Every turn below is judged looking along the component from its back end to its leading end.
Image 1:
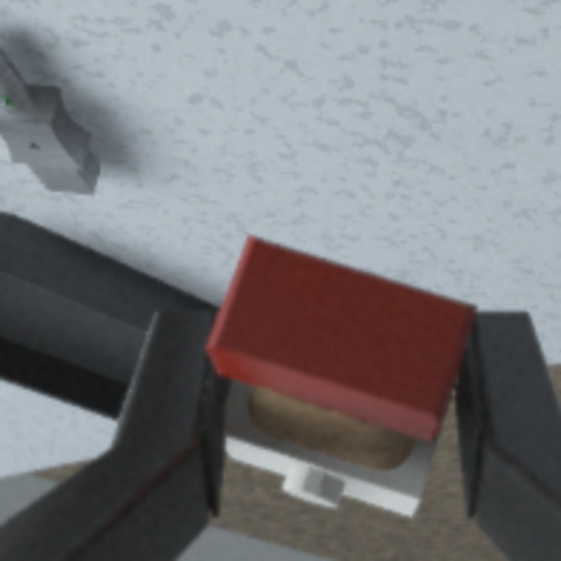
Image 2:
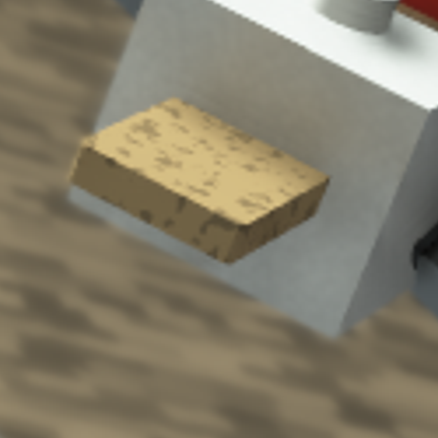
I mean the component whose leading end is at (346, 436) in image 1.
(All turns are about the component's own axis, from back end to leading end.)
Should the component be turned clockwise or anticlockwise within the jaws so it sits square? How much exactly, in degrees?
Anticlockwise, 18°
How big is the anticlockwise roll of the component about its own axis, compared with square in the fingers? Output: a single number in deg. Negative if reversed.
-18
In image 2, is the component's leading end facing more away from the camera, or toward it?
Toward
